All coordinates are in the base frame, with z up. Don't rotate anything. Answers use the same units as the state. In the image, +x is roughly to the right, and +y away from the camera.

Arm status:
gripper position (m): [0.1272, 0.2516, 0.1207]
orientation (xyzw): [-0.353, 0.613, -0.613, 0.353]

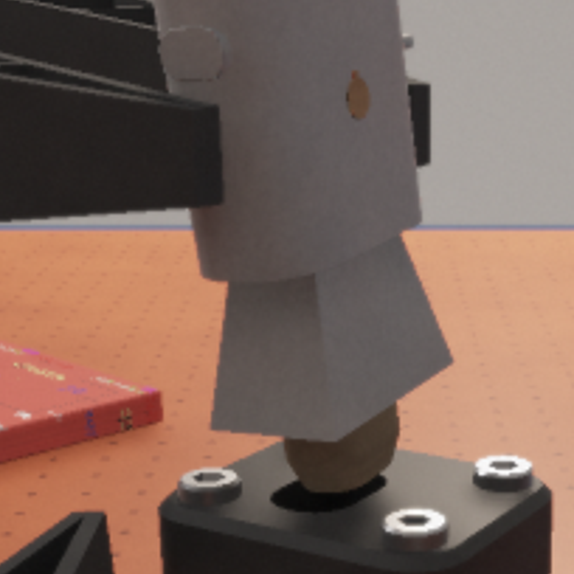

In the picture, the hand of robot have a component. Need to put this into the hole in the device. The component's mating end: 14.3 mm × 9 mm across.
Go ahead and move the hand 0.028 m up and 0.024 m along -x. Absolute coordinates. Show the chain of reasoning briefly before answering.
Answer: Now at [0.1272, 0.2516, 0.1207]
Move by [-0.0240, 0.0000, 0.0280]
x: 0.1272 - 0.0240 = 0.1032
y: 0.2516 + 0.0000 = 0.2516
z: 0.1207 + 0.0280 = 0.1487
Answer: [0.1032, 0.2516, 0.1487]
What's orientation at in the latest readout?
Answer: [-0.353, 0.613, -0.613, 0.353]
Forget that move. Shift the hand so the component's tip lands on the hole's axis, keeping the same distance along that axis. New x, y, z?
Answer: [0.1251, 0.2524, 0.1207]
